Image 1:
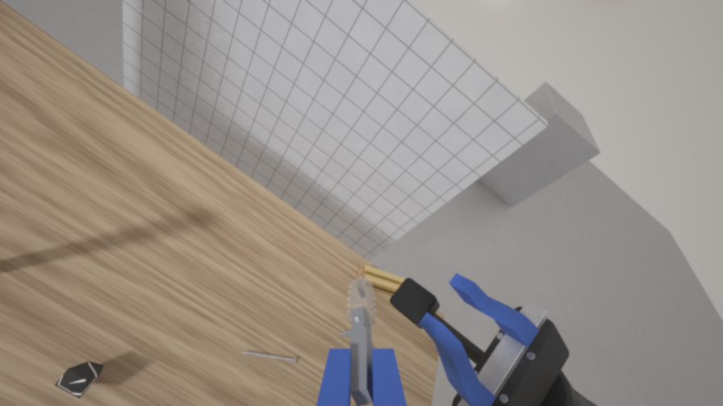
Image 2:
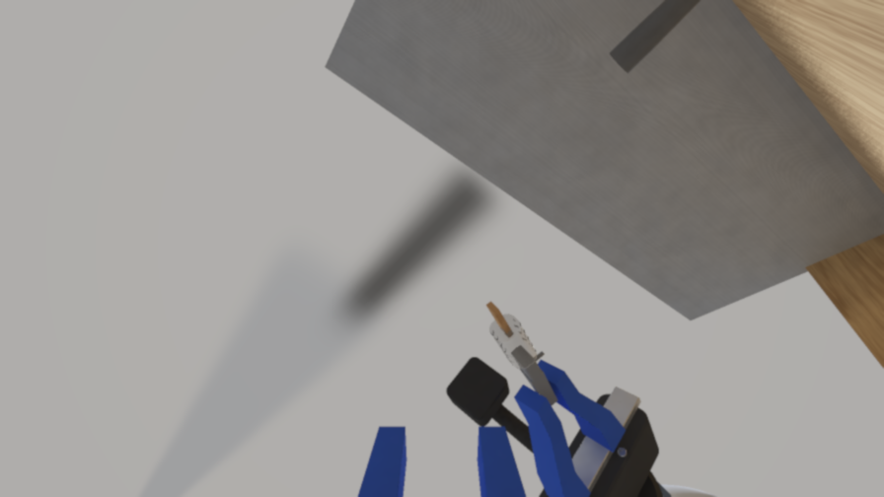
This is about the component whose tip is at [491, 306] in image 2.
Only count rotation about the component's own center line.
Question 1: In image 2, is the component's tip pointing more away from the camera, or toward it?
toward
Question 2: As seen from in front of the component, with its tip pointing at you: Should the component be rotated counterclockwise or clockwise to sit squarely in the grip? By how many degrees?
counterclockwise, 17°
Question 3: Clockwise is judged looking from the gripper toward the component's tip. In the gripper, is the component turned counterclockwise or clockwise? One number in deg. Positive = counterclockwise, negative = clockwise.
17
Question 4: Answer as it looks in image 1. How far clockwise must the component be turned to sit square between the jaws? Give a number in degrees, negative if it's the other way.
17
